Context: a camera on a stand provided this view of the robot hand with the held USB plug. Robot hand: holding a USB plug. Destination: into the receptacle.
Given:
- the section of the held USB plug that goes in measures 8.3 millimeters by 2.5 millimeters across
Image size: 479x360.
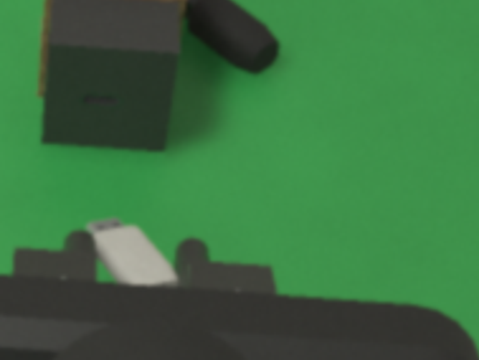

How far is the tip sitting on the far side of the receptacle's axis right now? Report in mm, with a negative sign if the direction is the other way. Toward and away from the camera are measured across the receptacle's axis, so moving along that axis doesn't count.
1.2
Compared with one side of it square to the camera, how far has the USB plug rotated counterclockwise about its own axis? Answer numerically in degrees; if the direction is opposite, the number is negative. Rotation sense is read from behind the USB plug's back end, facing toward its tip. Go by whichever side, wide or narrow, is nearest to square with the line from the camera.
-35
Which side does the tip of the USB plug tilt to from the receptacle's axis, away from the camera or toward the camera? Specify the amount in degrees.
away, 17 deg
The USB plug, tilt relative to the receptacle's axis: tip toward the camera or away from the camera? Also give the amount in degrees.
away, 17 deg
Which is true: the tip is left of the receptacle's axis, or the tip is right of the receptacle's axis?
right
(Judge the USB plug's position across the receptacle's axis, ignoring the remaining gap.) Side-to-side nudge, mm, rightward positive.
-1.2 mm
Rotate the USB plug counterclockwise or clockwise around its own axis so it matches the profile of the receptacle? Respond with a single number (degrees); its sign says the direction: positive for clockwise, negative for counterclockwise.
0
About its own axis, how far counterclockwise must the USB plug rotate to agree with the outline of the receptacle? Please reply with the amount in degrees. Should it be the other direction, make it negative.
0
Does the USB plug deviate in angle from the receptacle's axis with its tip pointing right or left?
left
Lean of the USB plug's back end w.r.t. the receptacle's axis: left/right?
right
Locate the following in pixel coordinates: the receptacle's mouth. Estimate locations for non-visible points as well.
(100, 100)
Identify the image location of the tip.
(102, 224)
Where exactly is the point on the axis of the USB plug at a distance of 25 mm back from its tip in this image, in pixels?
(146, 277)
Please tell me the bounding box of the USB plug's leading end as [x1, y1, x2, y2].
[85, 217, 118, 231]
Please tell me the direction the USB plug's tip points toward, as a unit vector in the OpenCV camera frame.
[-0.35, -0.44, 0.83]
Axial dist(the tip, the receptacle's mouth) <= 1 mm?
no
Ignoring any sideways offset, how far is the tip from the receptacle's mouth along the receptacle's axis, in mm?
39.8 mm
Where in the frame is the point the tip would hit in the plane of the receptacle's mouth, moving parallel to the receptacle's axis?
(105, 104)
